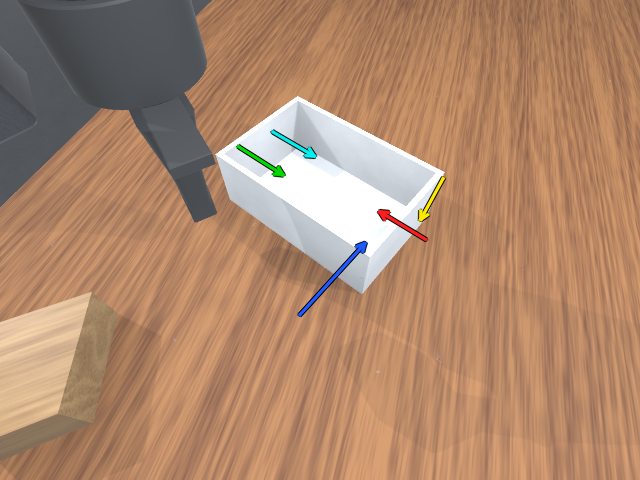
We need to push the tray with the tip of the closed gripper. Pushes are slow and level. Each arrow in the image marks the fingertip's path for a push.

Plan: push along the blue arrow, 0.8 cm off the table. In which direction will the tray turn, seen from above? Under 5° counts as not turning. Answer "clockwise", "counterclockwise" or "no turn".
counterclockwise
